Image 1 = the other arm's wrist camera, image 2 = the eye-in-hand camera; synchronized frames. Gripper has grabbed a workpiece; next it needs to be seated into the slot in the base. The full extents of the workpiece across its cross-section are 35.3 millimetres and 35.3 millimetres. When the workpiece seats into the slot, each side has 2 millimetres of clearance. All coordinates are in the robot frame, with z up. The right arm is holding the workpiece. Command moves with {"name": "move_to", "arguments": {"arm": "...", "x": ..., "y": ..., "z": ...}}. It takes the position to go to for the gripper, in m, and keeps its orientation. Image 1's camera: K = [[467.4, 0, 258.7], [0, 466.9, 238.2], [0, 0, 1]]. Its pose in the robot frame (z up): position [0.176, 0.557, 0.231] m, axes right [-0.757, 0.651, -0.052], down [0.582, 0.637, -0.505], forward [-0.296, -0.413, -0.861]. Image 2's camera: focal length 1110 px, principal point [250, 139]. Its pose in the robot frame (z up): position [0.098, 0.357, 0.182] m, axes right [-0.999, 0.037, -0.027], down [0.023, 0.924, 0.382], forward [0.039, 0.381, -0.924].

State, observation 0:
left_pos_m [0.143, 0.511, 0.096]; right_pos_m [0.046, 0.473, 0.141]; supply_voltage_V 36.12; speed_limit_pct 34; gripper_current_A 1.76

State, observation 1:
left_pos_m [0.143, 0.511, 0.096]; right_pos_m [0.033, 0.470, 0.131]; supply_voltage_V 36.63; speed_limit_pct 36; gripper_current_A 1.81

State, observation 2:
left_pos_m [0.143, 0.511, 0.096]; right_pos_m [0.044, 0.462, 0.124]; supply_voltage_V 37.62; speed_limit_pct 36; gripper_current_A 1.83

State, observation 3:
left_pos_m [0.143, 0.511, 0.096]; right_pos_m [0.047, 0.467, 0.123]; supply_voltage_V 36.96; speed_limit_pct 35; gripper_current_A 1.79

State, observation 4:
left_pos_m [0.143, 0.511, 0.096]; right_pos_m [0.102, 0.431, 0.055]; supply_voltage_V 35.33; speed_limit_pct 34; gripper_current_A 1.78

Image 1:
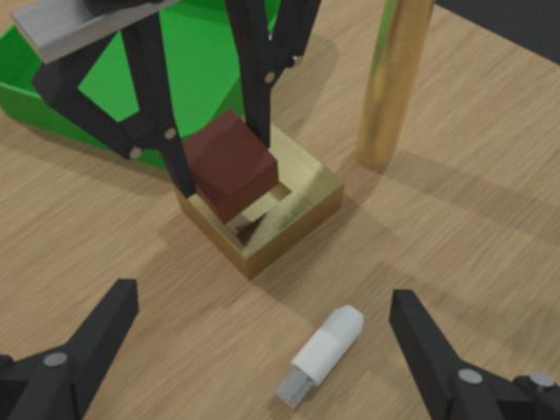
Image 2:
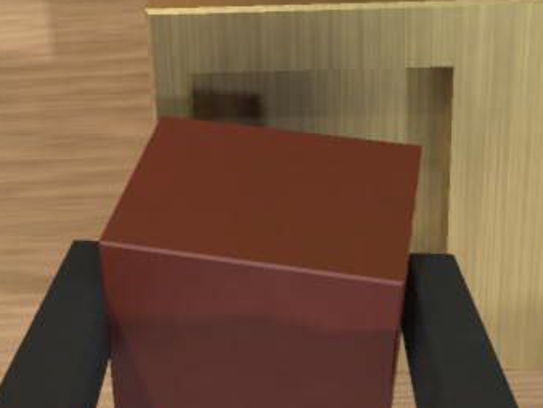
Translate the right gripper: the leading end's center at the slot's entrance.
{"name": "move_to", "arguments": {"arm": "right", "x": 0.097, "y": 0.431, "z": 0.041}}

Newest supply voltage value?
35.33 V

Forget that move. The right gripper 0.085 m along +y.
{"name": "move_to", "arguments": {"arm": "right", "x": 0.102, "y": 0.516, "z": 0.055}}
